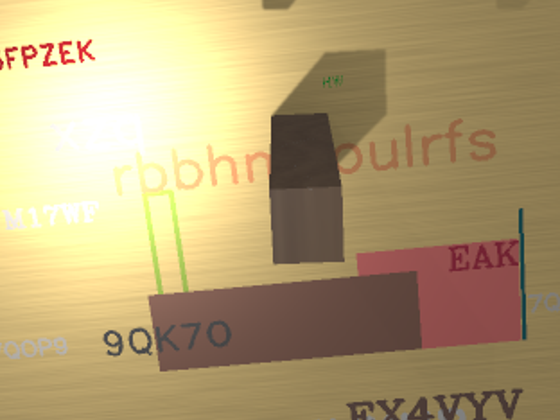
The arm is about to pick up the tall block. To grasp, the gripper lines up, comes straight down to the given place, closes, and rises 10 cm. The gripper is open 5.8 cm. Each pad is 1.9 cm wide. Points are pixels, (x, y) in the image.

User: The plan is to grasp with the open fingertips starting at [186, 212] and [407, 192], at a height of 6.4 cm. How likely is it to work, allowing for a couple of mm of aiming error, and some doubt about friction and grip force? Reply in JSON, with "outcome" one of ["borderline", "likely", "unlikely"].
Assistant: {"outcome": "borderline"}
